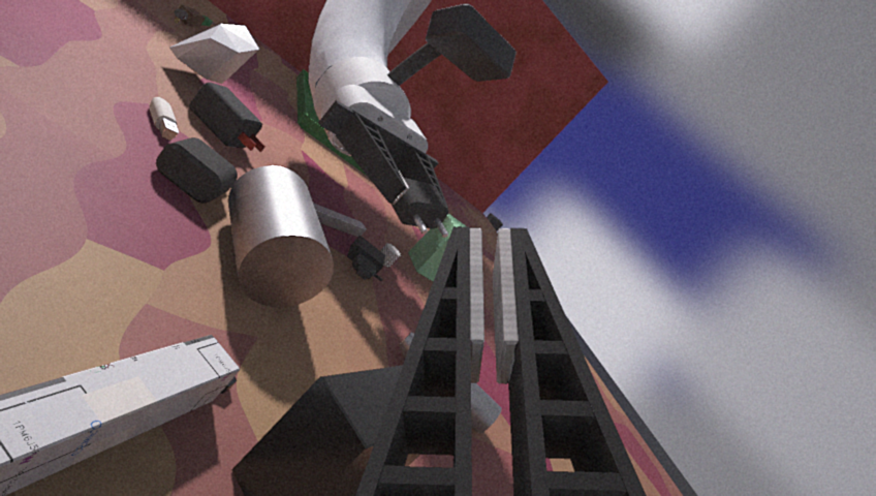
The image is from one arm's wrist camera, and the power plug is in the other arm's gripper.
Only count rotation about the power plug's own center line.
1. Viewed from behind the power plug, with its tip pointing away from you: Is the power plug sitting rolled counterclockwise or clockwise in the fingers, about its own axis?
clockwise
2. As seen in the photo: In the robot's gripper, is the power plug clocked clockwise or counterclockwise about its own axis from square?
counterclockwise
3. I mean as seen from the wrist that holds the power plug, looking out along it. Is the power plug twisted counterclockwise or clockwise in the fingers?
clockwise
